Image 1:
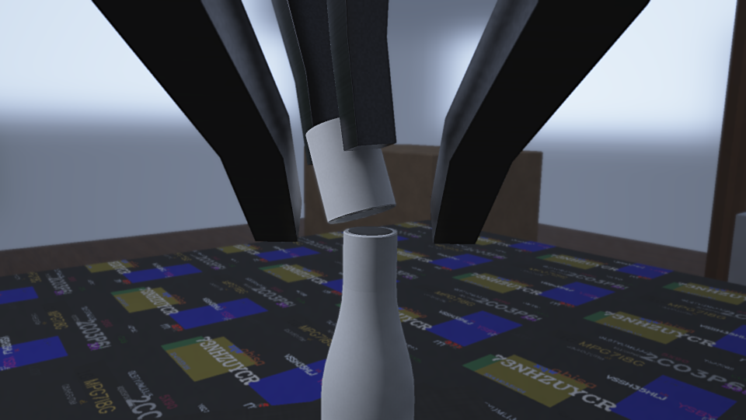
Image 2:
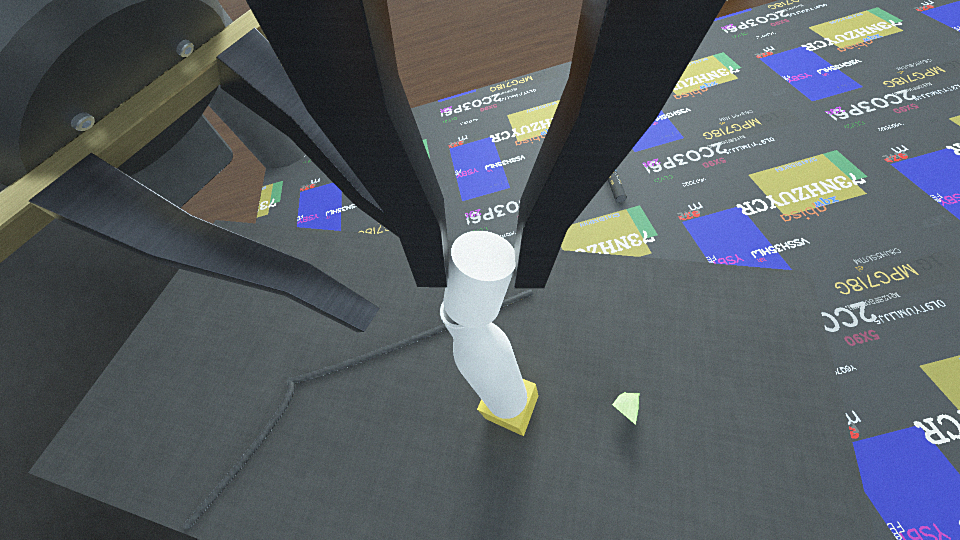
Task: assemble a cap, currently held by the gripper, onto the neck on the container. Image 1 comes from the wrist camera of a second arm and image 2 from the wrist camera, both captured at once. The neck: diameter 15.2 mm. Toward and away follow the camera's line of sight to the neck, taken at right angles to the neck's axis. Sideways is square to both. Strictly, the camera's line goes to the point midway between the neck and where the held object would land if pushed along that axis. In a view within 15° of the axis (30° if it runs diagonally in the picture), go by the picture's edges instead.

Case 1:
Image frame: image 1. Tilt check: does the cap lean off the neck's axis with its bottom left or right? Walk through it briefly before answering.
Bottom at [362, 214]
20 mm back along its center line: [345, 148]
If it were straight, that would be at [363, 144]
The difference has a component of 18.6 px left
At about 3.5 px/mm, that's 18.6 / 3.5 = 5.3 mm
Its top leans asin(5.3 / 20) = 15° that way, so its bottom points right
Answer: Right
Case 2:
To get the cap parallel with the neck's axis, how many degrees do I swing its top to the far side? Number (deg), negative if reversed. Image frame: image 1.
-15
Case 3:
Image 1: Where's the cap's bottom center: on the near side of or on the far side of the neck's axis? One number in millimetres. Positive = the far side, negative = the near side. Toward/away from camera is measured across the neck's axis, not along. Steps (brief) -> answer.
Image 1: bottom at [362, 214], neck at [370, 231]
Image 2: bottom at [471, 303], neck at [459, 309]
Let g be the gap along the axis, d the offset away from image 1's camera, and s the offset to the right in image 1
s ≈ -2.4 mm
In image 1 it looks 4.6 mm out along the axis: 0.98 g + 0.19 d = 4.6
In image 2 it looks -0.3 mm out along the axis: 0.49 g - 0.7 d - 0.52 s = -0.3
Solving: g = 3.8 mm, d = 4.8 mm
Answer: 4.8
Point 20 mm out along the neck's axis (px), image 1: [371, 159]
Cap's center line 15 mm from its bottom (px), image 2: [478, 277]
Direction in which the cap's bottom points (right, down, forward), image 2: [-0.18, 0.64, 0.75]
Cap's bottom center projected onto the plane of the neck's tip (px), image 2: [473, 307]
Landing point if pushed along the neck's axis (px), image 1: [362, 227]
